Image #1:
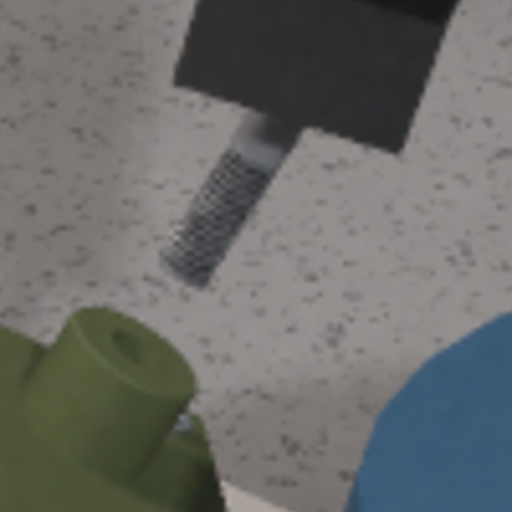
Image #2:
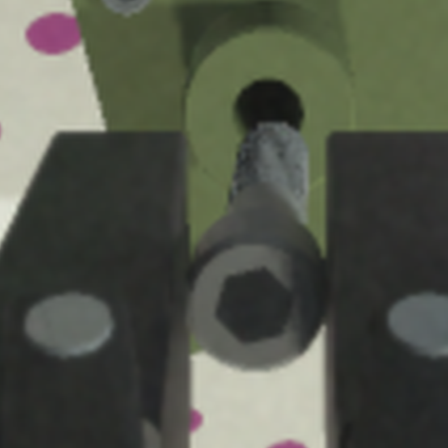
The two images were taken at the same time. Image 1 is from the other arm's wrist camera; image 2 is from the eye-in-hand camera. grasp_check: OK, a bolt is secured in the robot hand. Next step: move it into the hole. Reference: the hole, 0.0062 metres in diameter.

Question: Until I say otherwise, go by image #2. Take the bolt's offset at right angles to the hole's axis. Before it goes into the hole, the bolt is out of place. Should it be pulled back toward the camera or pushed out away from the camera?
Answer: Pulled back

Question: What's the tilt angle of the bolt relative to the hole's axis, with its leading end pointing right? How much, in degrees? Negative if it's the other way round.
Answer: 1

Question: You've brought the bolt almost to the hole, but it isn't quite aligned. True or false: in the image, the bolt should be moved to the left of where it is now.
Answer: True
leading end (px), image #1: (181, 272)
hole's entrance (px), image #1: (137, 350)
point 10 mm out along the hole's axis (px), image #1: (188, 274)
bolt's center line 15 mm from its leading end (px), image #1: (257, 151)
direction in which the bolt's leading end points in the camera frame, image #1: [-0.50, 0.79, 0.36]
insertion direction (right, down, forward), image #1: [-0.52, 0.77, 0.38]
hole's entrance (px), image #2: (268, 114)
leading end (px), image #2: (273, 157)
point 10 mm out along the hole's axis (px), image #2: (266, 147)
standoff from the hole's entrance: 10 mm
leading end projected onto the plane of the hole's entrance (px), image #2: (275, 123)
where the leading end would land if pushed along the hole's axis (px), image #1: (130, 348)

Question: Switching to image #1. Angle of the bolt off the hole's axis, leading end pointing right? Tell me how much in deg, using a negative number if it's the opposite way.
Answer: 2

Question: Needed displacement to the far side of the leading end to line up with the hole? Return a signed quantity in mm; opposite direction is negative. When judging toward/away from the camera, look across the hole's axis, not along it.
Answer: 1

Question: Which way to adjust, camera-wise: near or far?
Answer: Far.
